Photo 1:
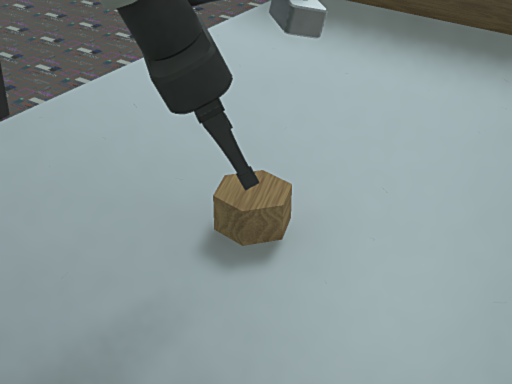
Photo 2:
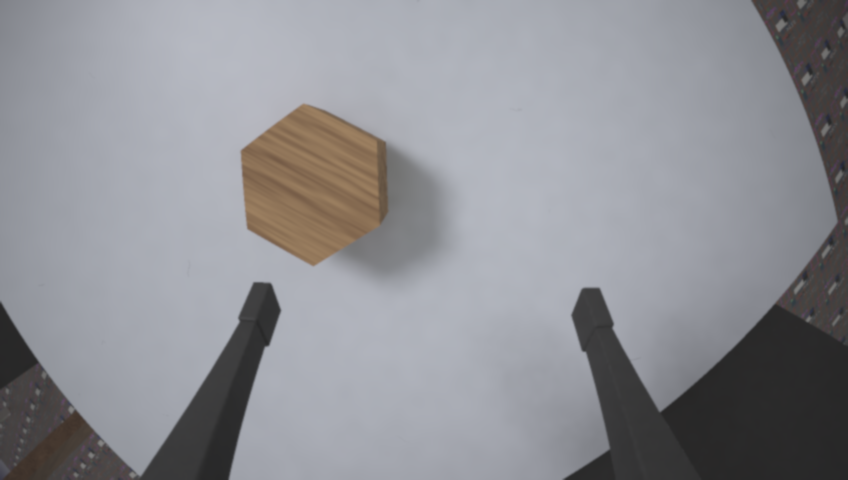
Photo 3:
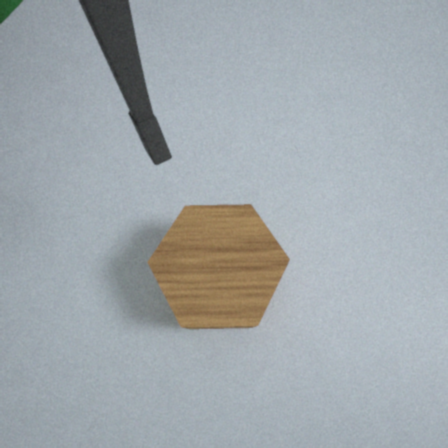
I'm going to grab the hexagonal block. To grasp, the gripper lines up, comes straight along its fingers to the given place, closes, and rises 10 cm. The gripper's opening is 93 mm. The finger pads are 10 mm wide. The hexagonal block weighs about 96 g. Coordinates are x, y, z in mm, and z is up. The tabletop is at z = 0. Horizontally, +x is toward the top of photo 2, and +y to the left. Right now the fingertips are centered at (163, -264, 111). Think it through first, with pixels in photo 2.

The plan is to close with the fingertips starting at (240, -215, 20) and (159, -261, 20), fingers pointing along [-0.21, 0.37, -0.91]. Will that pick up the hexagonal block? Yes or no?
Open fingertips: (331, 86) and (421, 241)
Their height above the table: 20 mm
Way in: clear.
The fingers overlap it by 21 mm from their tips.
They meet a corner or a slope.
That's too steep for friction to hold.
Answer: No
